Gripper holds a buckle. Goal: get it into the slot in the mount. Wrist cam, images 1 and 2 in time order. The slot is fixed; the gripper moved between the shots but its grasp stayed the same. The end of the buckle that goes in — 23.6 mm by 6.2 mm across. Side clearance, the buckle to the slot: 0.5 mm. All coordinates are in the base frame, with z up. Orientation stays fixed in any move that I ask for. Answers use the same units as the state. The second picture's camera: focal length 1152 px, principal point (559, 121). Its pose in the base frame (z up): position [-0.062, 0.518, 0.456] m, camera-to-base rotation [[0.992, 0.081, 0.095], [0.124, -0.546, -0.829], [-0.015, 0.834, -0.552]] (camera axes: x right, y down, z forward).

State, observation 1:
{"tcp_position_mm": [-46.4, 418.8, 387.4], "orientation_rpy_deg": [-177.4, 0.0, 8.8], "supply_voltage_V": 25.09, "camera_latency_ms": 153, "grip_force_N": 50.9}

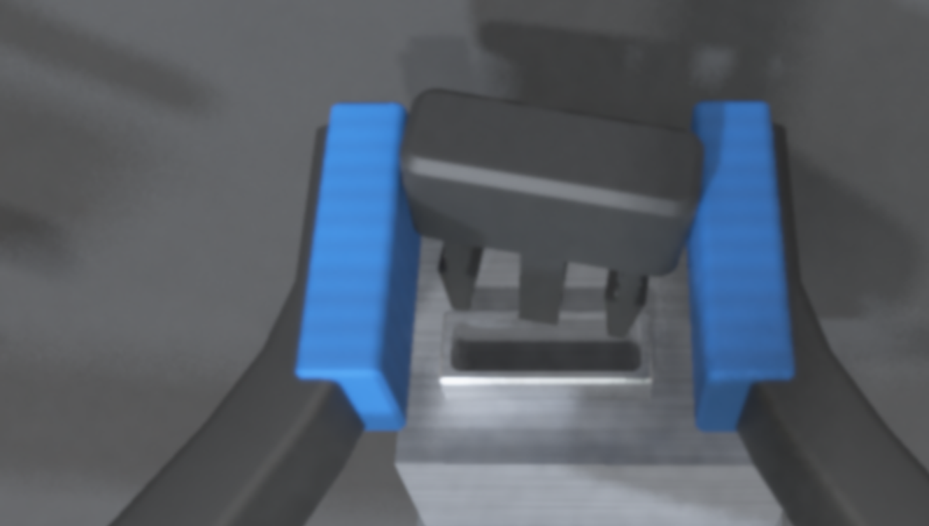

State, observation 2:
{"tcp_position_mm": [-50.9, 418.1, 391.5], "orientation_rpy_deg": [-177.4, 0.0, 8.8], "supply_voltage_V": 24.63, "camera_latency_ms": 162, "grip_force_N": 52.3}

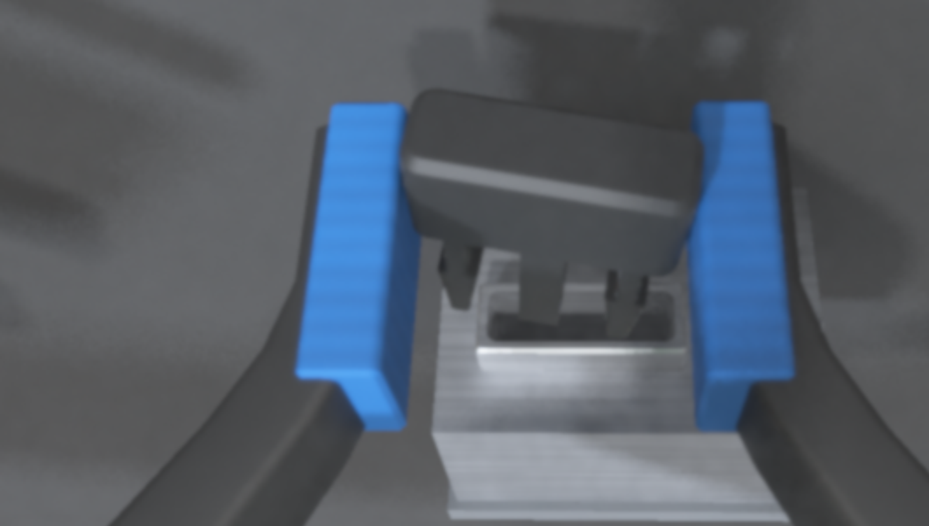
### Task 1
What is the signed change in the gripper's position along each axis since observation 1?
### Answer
[-4.5, -0.7, 4.1]

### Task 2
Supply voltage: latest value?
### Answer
24.63 V
